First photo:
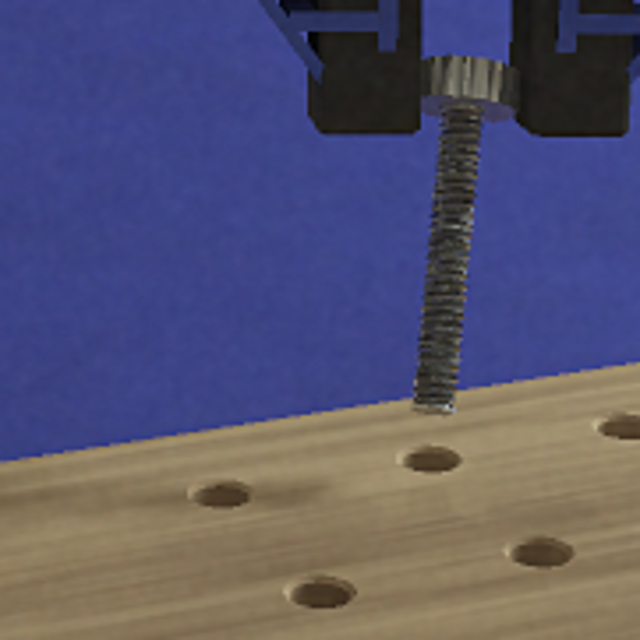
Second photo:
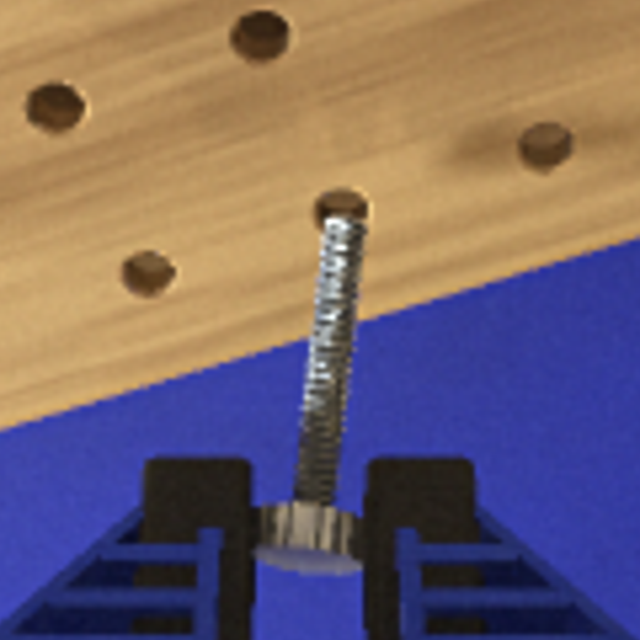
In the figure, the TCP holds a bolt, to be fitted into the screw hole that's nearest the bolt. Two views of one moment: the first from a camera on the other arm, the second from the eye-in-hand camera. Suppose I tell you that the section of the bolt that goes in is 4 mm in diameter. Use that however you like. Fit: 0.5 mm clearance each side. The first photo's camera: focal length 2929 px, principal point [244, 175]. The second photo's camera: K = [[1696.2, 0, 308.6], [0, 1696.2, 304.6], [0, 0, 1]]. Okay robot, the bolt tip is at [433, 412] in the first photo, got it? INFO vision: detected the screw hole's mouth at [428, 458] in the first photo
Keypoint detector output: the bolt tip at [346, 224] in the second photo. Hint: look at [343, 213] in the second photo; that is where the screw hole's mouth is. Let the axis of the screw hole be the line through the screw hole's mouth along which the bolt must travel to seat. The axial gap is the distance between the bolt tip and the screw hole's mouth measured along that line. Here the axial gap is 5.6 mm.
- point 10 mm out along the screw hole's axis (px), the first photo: [433, 353]
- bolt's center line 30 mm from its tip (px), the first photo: [465, 77]
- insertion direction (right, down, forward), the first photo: [-0.02, 0.95, 0.32]
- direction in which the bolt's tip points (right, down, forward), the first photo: [-0.11, 0.97, -0.21]
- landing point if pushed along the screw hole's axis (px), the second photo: [345, 188]
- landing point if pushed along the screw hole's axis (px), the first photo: [430, 471]
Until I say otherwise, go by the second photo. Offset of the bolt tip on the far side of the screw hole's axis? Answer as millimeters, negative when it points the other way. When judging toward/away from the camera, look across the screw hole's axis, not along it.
-2.7
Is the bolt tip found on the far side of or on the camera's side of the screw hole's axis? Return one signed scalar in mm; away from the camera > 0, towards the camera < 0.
-2.7
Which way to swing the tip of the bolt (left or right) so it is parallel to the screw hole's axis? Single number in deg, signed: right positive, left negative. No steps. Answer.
-8
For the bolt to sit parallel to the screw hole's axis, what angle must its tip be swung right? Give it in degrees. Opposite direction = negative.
-8
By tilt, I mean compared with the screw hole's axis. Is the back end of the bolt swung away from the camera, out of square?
Yes
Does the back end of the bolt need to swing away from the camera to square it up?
No
